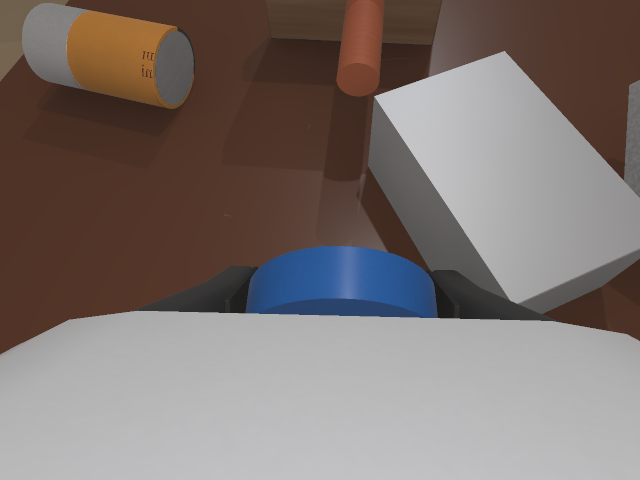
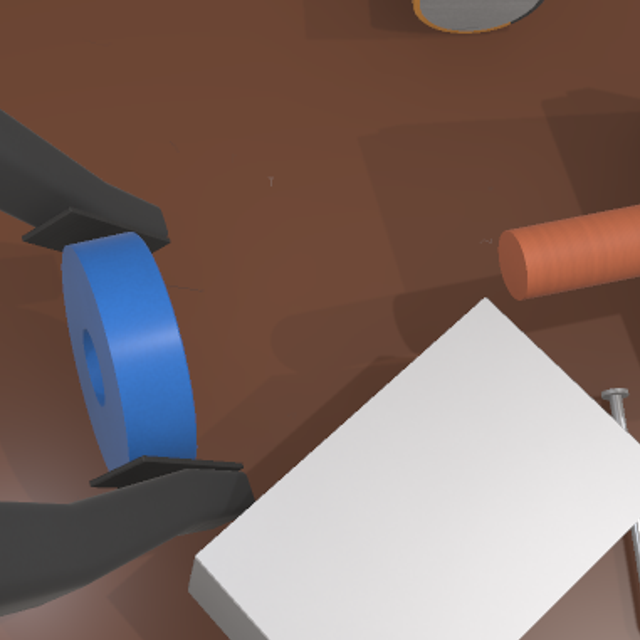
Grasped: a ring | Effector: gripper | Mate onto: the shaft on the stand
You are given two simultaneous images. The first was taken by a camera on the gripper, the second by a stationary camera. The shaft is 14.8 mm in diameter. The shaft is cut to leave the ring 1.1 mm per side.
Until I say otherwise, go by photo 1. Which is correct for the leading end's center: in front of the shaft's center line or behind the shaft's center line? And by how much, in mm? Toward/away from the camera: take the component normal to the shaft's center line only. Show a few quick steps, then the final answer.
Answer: Photo 1: leading end at (341, 293), shaft at (357, 80)
Photo 2: leading end at (157, 352), shaft at (512, 265)
Let g be the gap along the axis, d the offset away from photo 1's camera, and s the offset to the right in photo 1
s ≈ 1.1 mm
In photo 1 it looks 57.3 mm out along the axis: 0.68 g + 0.73 d = 57.3
In photo 2 it looks 73.4 mm out along the axis: 0.94 g + 0.33 d - 0.11 s = 73.4
Solving: g = 75.3 mm, d = 8.4 mm
=> behind, 8.4 mm

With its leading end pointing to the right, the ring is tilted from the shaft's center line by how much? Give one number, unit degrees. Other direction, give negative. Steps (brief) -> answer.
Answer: Leading end at (341, 293)
10 mm back along its center line: (340, 327)
If it were straight, that would be at (337, 328)
The difference has a component of 2.5 px to the right
At about 3.67 px/mm, that's 2.5 / 3.67 = 0.7 mm
Its back end leans asin(0.7 / 10) = 4° that way, so its leading end points to the left
=> -4

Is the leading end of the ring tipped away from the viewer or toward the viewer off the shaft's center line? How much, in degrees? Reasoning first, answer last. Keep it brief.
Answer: If it were straight, the ring would be seen about 69° from end-on
It's seen about 64° from end-on
Its back end leans 69 - 64 = 5° toward the viewer, so its leading end points away from the viewer
=> away, 5 degrees

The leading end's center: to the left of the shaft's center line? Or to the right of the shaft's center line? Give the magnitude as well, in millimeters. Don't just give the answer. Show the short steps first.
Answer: Leading end at (341, 293), shaft at (357, 80)
Gap along the axis ≈ 75.6 mm
Pushed straight on, it lands at (359, 97)
Its miss has a component of 3.1 px to the right
Scale that way ≈ 2.83 px/mm
Offset = 3.1 / 2.83 = 1.1 mm
=> right, 1.1 mm
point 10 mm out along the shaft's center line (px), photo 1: (355, 101)
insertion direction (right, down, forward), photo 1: [0.11, -0.88, 0.46]
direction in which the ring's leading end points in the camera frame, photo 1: [0.04, -0.84, 0.55]
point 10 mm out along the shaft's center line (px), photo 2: (466, 274)
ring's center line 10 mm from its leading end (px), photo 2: (111, 363)
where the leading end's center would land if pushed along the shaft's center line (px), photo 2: (503, 283)

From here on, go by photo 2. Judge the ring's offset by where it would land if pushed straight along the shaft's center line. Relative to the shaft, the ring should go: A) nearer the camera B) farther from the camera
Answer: A

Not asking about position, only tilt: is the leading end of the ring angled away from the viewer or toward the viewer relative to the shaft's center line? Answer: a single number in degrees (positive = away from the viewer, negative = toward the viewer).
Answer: 6

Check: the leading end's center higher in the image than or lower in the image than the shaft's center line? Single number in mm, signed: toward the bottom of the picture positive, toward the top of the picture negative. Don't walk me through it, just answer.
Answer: 3.4
